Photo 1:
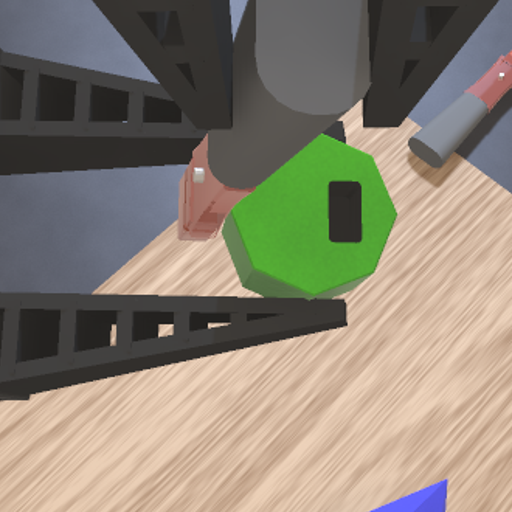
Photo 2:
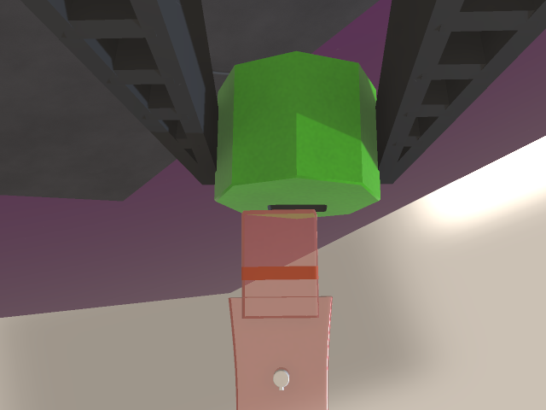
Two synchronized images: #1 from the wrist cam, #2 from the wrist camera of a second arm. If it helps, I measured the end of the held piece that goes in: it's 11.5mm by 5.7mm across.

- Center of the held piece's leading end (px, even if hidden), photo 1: (193, 211)
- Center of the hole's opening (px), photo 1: (345, 211)
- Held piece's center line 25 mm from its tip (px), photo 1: (215, 176)
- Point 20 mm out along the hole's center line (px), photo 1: (365, 186)
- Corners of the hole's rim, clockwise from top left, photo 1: (328, 180), (361, 181), (362, 243), (328, 242)
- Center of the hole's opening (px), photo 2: (297, 208)
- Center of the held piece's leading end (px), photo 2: (279, 211)
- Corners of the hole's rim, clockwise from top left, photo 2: (267, 204), (327, 204), (326, 211), (268, 212)
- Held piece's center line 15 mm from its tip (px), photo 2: (280, 309)
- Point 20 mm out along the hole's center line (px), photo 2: (297, 304)
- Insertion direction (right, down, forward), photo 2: [0.01, -0.97, 0.25]
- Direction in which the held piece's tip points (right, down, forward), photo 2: [-0.01, -0.99, 0.14]
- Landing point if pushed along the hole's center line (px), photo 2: (279, 164)
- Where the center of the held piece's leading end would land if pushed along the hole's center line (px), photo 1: (191, 219)

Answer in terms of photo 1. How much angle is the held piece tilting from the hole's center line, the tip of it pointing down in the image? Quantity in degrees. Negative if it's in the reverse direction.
0.8

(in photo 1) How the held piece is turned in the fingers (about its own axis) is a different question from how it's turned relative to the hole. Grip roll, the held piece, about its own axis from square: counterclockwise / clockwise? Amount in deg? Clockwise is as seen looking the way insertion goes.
0.7° clockwise

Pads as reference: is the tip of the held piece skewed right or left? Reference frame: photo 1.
Left

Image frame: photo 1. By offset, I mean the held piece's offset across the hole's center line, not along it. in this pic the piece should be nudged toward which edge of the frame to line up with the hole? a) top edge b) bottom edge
a

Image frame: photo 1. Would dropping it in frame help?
No

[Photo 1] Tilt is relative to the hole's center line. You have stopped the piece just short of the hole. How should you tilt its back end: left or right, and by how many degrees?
Left, 6.5°

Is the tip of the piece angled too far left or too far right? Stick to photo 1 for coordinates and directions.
Too far left
